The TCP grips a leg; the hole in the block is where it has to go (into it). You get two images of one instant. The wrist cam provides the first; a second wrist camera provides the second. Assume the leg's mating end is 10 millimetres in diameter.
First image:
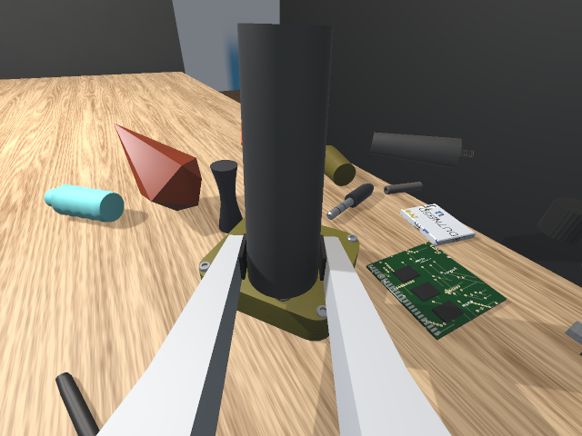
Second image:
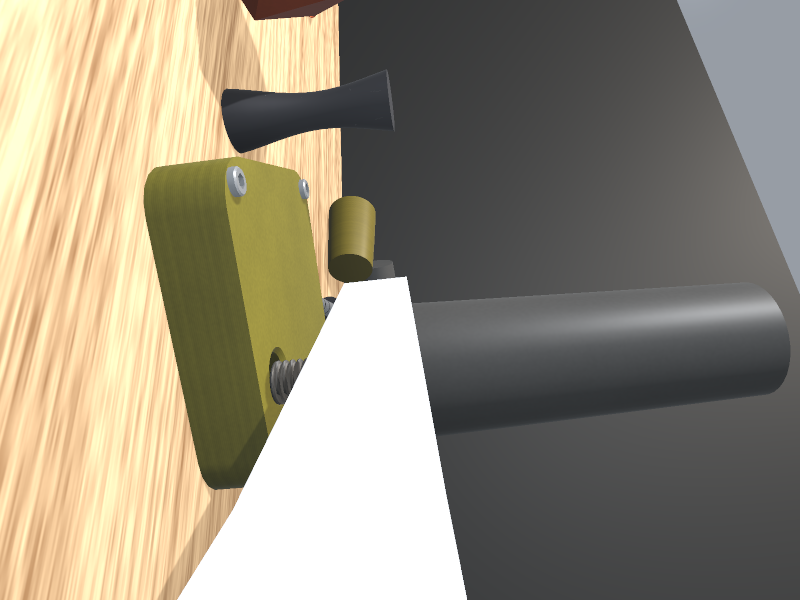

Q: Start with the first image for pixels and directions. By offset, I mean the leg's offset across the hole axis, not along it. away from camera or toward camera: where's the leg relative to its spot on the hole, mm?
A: toward camera, 6 mm
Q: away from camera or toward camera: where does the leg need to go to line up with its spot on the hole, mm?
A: away from camera, 6 mm
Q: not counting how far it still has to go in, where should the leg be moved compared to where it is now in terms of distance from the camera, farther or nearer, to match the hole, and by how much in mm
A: farther, 6 mm
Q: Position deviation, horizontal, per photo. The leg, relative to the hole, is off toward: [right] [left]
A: Left
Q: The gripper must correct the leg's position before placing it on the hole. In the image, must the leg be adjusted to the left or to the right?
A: To the right
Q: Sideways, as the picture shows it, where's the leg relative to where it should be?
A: Too far left
